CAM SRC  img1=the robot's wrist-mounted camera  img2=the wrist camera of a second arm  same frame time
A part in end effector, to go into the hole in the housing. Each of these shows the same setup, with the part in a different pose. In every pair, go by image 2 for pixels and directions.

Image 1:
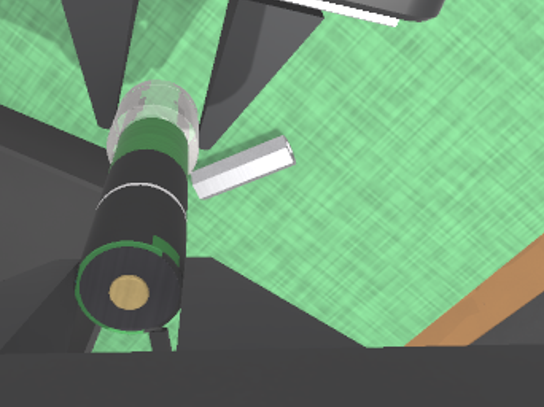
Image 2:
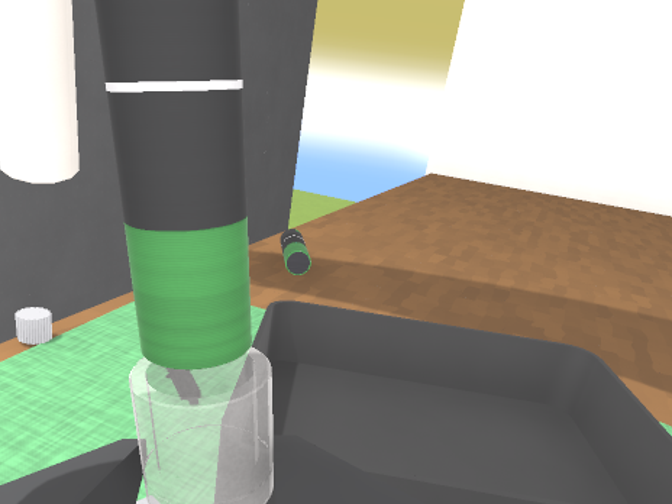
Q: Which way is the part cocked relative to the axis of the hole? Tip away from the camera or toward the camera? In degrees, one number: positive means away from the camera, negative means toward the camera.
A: -1
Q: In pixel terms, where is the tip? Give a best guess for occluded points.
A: [197, 345]
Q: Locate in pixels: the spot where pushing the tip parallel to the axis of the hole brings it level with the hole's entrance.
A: [199, 374]
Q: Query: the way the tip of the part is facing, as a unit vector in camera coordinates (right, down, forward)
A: [0.02, 0.90, 0.44]

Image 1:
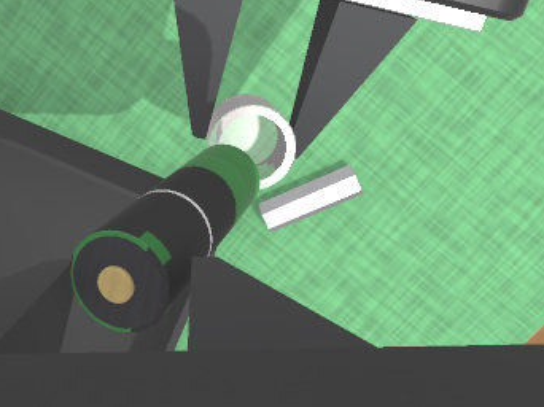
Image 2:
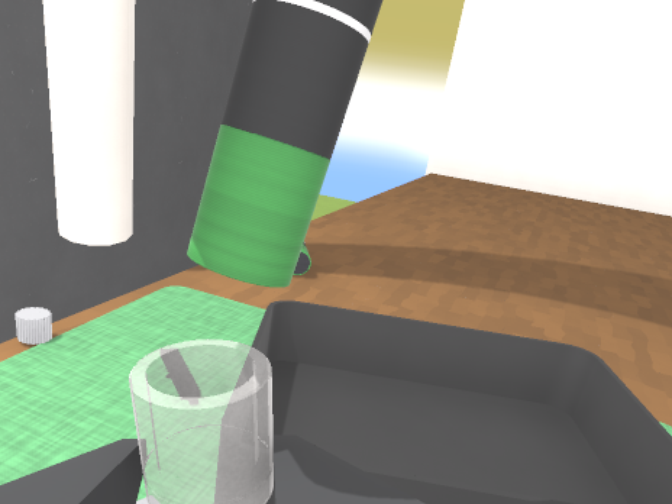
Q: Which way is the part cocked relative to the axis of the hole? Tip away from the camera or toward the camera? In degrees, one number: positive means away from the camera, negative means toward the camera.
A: -5
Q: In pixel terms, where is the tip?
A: [238, 269]
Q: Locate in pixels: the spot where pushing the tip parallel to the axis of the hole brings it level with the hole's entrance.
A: [242, 351]
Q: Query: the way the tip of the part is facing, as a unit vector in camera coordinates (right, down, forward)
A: [-0.30, 0.90, 0.31]
